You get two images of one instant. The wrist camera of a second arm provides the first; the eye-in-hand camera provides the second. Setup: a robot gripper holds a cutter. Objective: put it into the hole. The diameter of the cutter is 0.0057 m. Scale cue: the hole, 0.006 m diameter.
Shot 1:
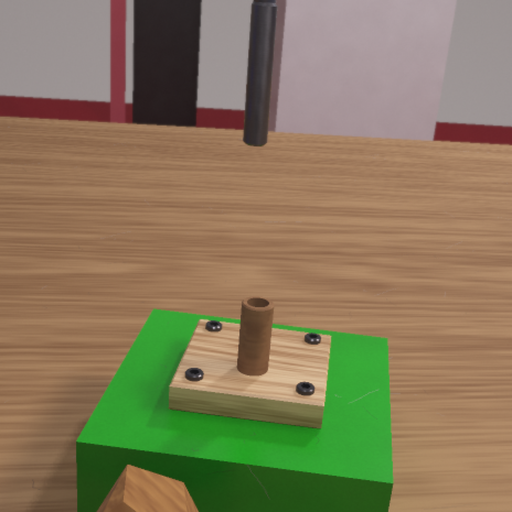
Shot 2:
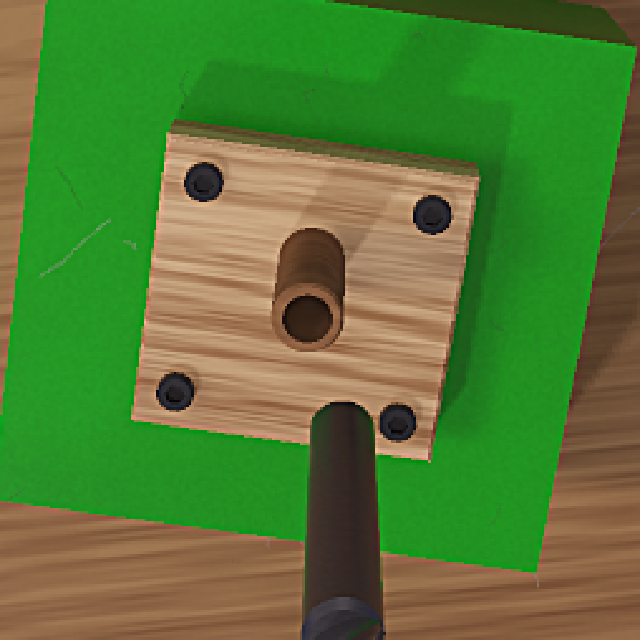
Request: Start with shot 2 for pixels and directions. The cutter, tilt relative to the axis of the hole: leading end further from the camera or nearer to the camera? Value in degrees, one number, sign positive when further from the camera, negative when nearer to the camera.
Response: 0
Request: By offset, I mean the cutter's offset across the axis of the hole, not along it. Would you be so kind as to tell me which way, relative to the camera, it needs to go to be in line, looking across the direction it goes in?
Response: Away from the camera
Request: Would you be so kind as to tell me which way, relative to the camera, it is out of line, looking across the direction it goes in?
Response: Toward the camera
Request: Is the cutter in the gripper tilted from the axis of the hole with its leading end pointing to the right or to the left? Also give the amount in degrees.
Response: 0 deg
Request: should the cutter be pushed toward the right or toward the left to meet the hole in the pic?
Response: toward the left
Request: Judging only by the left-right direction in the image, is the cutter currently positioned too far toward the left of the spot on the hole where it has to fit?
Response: No
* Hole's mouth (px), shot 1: x=258, y=302
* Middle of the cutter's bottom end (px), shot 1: x=254, y=143
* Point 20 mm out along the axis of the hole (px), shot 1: x=264, y=232
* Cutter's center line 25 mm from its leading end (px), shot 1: x=262, y=32
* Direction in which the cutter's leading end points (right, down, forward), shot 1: [-0.09, 0.90, 0.42]
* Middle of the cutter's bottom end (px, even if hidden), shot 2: x=342, y=427
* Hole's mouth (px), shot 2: x=307, y=318
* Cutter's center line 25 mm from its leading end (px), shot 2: x=342, y=587
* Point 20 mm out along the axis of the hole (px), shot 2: x=302, y=392
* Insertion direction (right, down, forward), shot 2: [-0.01, -0.20, 0.98]
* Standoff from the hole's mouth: 44.8 mm
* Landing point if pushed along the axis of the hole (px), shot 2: x=344, y=252
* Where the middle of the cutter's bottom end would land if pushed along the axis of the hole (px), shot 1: x=241, y=315
